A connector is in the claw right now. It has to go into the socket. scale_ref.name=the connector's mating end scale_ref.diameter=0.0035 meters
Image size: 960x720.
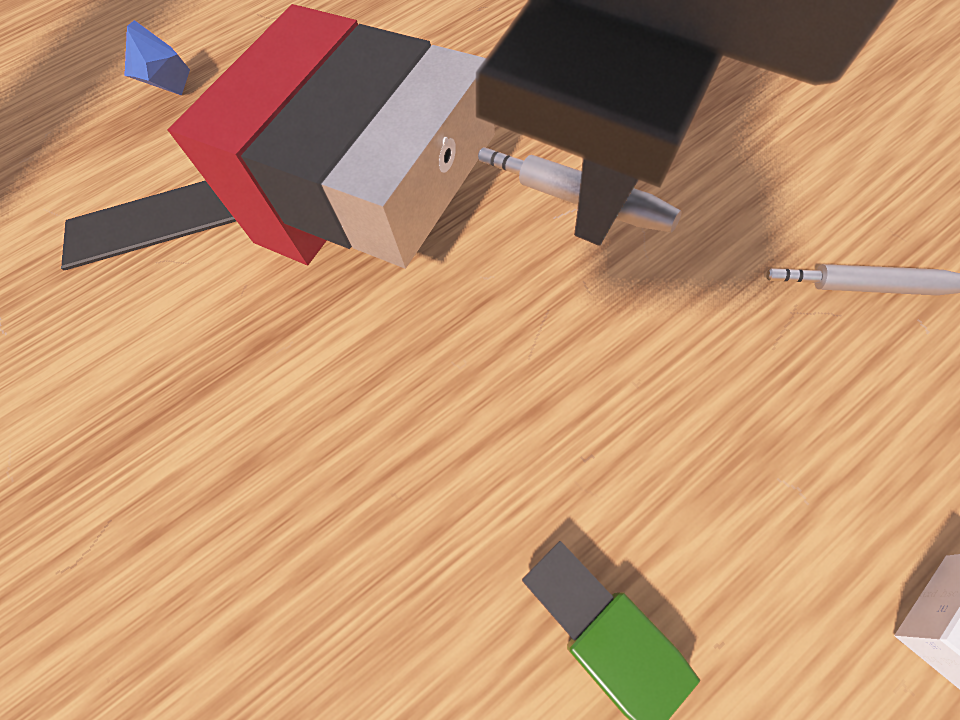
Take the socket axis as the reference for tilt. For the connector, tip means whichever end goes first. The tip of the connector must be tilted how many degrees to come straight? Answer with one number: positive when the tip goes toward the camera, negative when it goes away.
+11°
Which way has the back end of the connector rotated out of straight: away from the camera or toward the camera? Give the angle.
Toward the camera, 11°
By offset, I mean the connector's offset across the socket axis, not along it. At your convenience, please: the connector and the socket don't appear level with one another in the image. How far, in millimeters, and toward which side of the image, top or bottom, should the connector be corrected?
Toward the bottom, 3 mm
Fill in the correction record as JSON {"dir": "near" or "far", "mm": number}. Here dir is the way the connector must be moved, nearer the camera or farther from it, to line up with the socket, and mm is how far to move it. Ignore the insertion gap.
{"dir": "far", "mm": 2}
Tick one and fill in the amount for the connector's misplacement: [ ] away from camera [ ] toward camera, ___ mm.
Toward camera, 2 mm
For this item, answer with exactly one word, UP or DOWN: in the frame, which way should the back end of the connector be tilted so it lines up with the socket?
UP
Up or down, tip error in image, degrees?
Up 2°
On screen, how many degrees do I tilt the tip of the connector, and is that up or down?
2°, down
